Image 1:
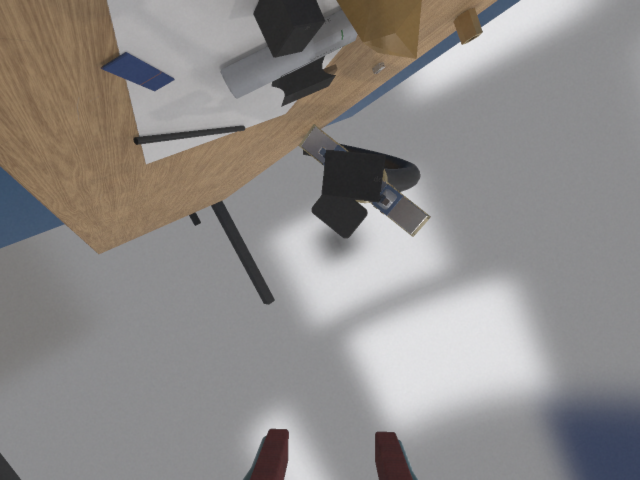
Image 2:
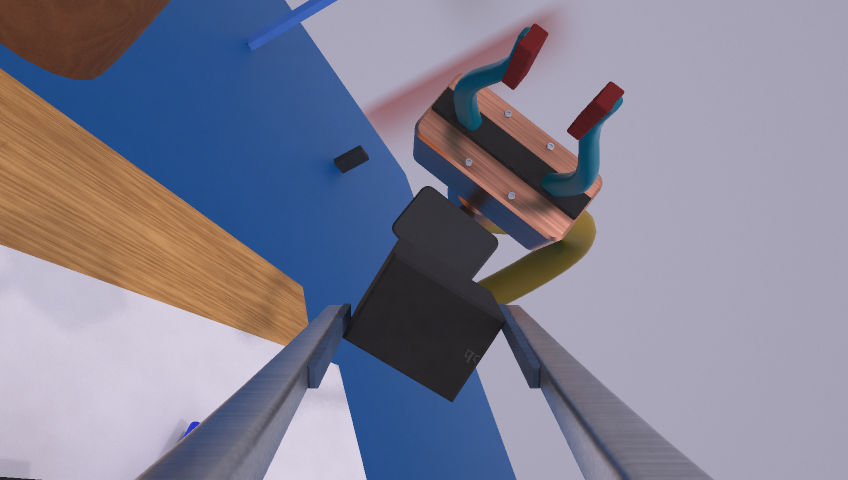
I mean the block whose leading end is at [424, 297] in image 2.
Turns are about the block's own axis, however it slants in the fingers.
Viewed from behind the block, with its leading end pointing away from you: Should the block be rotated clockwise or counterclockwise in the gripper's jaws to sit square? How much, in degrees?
Counterclockwise, 32°

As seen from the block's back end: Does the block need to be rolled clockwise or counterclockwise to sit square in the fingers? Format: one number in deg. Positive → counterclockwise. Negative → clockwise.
32

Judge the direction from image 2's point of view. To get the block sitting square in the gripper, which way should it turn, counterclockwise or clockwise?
Counterclockwise

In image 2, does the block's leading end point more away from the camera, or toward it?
Away
